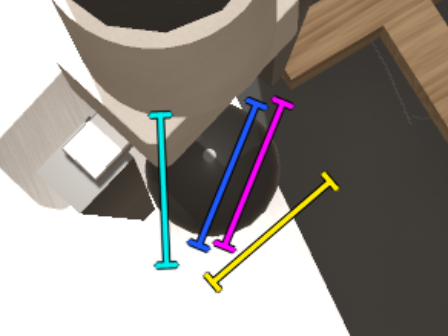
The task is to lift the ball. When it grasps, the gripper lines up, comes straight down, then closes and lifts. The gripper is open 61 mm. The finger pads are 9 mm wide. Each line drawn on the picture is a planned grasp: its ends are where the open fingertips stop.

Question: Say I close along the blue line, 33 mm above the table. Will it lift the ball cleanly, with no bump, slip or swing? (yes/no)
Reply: yes
